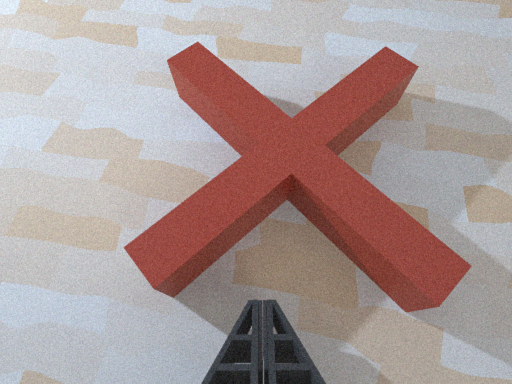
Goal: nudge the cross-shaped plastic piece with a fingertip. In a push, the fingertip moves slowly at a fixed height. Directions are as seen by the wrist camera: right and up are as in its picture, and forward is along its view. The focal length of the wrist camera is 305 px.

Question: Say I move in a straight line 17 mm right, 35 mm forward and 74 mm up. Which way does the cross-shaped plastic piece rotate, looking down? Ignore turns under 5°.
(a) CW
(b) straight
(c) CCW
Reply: b

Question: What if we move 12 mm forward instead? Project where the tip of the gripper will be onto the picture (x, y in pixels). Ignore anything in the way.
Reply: (261, 299)

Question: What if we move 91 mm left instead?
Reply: (38, 310)
